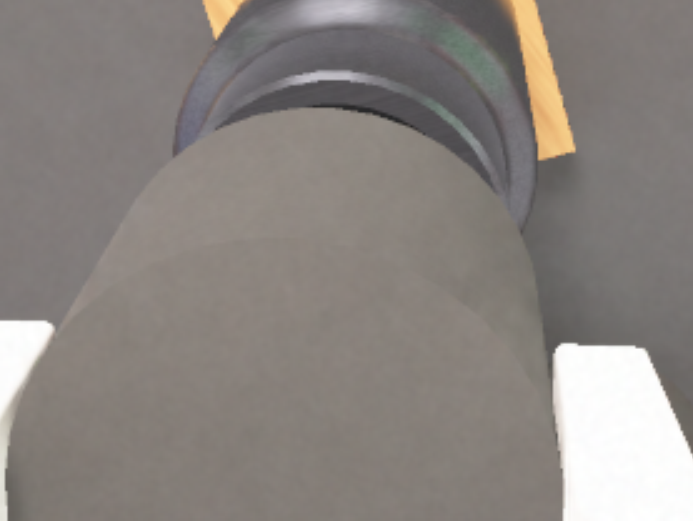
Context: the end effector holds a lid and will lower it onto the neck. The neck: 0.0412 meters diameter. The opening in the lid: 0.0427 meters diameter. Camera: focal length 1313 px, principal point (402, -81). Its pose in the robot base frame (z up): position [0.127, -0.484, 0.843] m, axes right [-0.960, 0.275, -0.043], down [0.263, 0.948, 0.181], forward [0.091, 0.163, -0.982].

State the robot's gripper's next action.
It's lined up and straight, so push it straight on.
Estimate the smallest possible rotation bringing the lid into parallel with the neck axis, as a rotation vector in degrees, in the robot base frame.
[0, 0, 0]
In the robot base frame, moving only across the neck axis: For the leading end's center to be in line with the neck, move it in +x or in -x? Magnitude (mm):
0.2 mm +x
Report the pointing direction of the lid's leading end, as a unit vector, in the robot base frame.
[0.00, -0.01, -1.00]
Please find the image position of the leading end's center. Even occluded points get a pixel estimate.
(320, 315)
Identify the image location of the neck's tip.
(337, 240)
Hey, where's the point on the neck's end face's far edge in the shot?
(305, 388)
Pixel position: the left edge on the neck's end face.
(175, 204)
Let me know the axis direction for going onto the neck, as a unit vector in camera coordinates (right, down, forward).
[0.04, -0.18, 0.98]
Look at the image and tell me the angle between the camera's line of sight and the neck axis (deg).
25
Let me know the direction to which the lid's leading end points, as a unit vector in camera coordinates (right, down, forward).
[0.04, -0.19, 0.98]
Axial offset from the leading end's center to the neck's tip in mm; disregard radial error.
19.6 mm
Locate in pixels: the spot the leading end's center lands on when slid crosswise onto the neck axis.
(320, 319)
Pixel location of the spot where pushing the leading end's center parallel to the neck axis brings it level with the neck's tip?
(338, 236)
